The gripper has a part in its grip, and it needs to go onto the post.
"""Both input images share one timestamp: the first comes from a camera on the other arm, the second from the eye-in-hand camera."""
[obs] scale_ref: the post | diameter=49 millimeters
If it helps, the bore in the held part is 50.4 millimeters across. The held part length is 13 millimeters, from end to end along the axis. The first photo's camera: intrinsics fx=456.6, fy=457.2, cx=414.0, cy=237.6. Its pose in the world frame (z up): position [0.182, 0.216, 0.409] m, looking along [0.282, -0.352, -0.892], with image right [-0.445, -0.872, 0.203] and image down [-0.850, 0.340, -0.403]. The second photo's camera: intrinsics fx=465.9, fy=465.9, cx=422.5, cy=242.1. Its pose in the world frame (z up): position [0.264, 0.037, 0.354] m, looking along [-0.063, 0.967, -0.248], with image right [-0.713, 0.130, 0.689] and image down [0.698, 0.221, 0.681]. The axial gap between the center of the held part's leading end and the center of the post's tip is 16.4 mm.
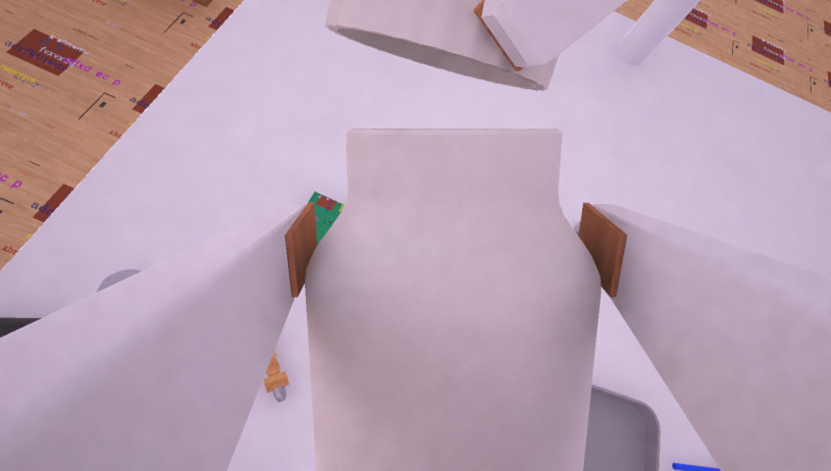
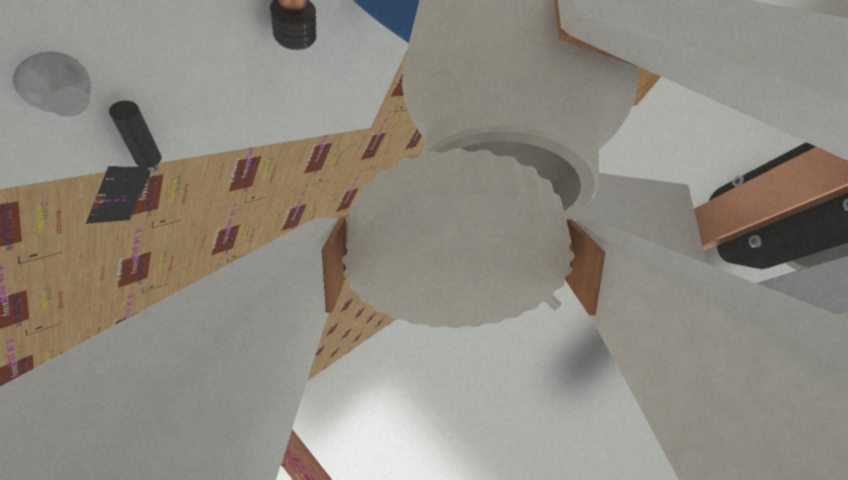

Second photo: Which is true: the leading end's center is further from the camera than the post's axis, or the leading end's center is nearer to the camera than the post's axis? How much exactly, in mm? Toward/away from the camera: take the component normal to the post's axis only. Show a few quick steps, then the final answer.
The second photo: leading end at [454, 231], post at [504, 188]
The first photo: leading end at [437, 60], post at [452, 128]
Let g be the gap along the axis, d the offset away from the second photo's camera, and s the offset to the right in the second photo
s ≈ -11.9 mm
In the second photo it looks 12.3 mm out along the axis: 0.83 g + 0.56 d + 0.03 s = 12.3
In the first photo it looks -4.0 mm across the axis (right is positive): -0.89 d + 0.46 s = -4.0
Solving: g = 16.4 mm, d = -1.7 mm
So: nearer, 1.7 mm
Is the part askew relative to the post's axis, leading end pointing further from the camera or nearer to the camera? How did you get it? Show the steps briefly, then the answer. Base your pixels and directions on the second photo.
Leading end at [454, 231]
10 mm back along its center line: [456, 262]
If it were straight, that would be at [449, 266]
The difference has a component of 3.5 px nearer to the camera
At about 1.62 px/mm, that's 3.5 / 1.62 = 2.2 mm
Its rear end leans asin(2.2 / 10) = 13° that way, so its leading end points further from the camera
So: further
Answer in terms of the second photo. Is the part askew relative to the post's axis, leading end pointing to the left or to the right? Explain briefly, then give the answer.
Leading end at [454, 231]
10 mm back along its center line: [456, 262]
If it were straight, that would be at [449, 266]
The difference has a component of 6.4 px to the right
At about 3.99 px/mm, that's 6.4 / 3.99 = 1.6 mm
Its rear end leans asin(1.6 / 10) = 9° that way, so its leading end points to the left
So: left
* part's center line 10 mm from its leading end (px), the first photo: [448, 17]
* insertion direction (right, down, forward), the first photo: [0.00, 0.97, 0.24]
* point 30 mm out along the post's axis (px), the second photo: [494, 288]
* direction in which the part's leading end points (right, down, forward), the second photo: [0.01, -0.78, 0.63]
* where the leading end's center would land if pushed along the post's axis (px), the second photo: [462, 180]
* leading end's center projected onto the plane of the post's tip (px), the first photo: [436, 128]
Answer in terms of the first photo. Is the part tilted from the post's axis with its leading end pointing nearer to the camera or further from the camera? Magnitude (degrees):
further, 3 degrees
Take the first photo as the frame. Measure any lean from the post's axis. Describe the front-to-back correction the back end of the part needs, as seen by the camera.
Leaning away from the camera
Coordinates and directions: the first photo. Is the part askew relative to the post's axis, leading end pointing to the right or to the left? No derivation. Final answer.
left
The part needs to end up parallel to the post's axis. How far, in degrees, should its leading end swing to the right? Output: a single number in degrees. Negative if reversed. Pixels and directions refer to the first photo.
15
